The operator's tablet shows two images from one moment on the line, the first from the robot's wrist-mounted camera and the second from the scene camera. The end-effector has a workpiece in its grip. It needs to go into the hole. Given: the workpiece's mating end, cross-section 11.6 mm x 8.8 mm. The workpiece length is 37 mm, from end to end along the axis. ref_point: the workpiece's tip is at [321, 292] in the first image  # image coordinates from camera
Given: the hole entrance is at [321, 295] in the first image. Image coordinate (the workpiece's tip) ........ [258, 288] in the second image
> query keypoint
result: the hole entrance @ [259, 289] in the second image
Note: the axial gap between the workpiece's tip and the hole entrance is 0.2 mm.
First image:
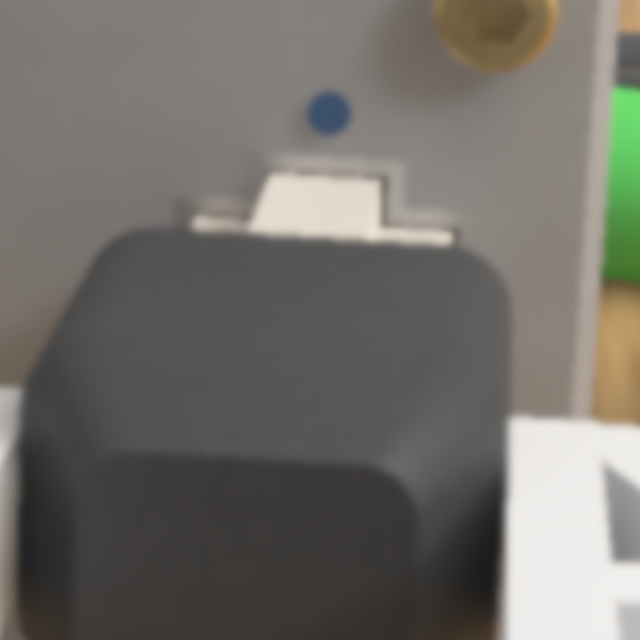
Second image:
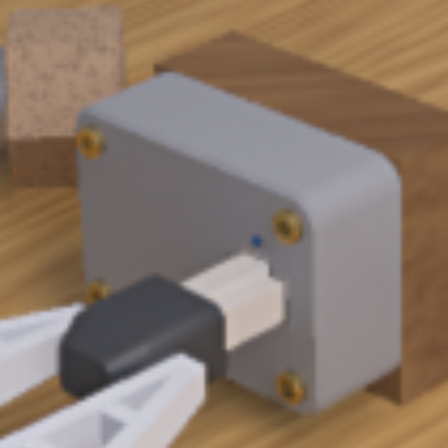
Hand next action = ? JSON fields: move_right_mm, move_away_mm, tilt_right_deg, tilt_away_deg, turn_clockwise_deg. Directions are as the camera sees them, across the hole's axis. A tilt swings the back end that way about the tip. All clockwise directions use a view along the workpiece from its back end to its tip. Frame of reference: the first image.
{"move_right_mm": 0.0, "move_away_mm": 0.2, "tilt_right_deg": 0, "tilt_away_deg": 0, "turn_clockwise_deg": 0}
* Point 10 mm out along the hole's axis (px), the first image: [305, 358]
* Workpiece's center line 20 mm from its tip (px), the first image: [285, 427]
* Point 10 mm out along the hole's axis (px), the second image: [213, 312]
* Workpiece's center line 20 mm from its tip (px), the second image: [166, 336]
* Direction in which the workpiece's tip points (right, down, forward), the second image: [0.72, -0.34, 0.61]
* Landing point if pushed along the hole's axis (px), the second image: [259, 288]
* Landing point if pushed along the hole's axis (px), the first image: [321, 291]
